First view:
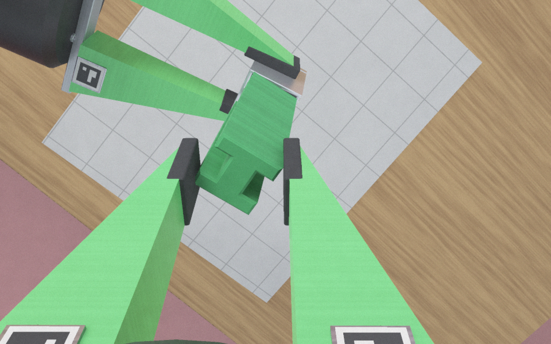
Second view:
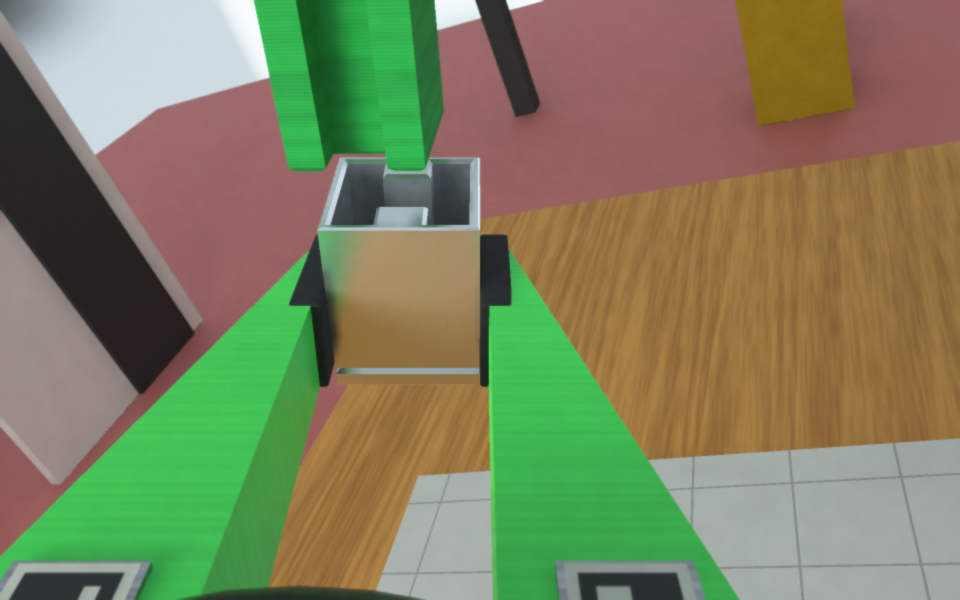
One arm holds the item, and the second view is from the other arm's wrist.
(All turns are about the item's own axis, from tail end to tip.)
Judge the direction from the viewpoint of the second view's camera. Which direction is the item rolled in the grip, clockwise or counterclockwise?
clockwise
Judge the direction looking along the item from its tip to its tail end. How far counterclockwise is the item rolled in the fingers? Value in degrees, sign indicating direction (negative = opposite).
+32
